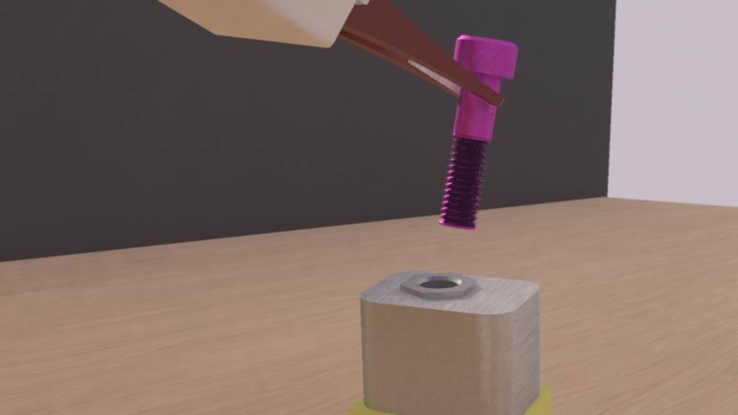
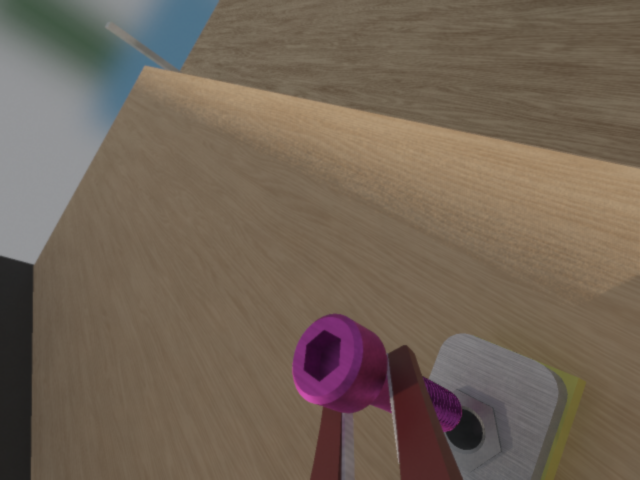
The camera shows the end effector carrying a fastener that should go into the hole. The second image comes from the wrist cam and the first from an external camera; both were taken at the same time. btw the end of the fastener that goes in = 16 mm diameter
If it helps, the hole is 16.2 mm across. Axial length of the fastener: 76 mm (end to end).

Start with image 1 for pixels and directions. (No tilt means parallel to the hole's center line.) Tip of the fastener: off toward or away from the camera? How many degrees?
Toward, 7°
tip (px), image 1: (457, 226)
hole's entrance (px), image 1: (438, 282)
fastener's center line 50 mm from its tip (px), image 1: (477, 104)
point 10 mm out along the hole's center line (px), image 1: (438, 258)
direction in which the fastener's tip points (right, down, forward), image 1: [-0.15, 0.98, 0.10]
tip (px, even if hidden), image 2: (443, 409)
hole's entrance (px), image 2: (462, 429)
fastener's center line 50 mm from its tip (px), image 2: (374, 378)
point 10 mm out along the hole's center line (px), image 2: (455, 430)
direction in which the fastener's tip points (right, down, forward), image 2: [0.63, 0.47, 0.62]
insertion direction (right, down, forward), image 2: [0.57, 0.32, 0.76]
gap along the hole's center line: 23.5 mm
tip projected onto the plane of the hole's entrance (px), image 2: (460, 409)
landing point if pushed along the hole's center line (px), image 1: (458, 281)
